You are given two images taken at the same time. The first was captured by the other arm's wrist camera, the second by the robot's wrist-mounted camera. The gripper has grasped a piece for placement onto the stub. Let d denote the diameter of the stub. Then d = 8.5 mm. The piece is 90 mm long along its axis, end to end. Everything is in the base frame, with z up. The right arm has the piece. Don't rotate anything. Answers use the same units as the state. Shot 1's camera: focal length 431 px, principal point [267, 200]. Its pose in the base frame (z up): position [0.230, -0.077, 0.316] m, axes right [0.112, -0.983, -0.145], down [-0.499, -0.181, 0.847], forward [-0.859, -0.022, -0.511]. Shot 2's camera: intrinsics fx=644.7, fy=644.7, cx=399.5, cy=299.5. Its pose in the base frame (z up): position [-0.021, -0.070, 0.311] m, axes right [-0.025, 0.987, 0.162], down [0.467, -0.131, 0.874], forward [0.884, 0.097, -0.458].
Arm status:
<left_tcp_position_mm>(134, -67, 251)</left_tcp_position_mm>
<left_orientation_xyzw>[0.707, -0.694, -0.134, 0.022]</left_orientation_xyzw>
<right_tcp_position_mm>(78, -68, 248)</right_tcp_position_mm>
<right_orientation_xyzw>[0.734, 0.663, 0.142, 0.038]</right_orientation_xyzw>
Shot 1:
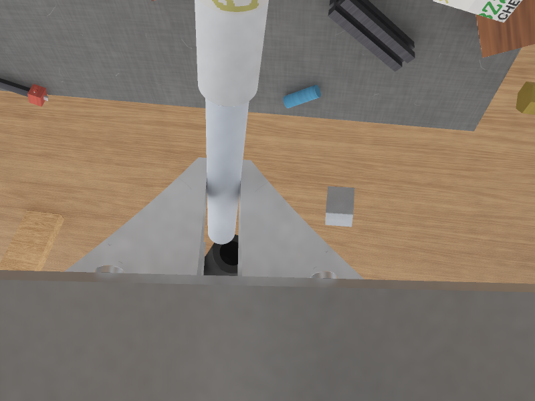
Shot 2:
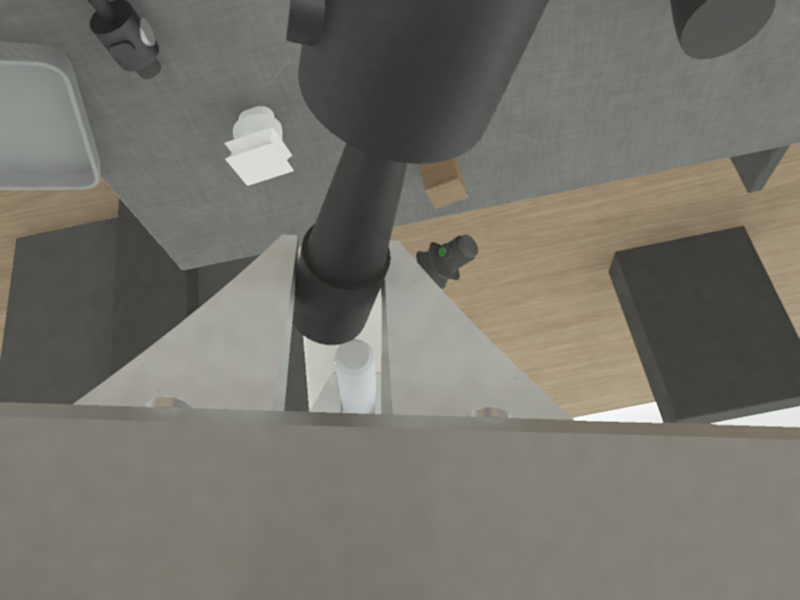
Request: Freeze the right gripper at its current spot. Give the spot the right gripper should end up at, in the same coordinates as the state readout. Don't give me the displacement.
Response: (78, -68, 248)
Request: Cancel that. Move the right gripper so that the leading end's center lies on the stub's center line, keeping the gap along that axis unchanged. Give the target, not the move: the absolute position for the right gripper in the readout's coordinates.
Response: (78, -64, 250)
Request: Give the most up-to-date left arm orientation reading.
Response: [0.707, -0.694, -0.134, 0.022]
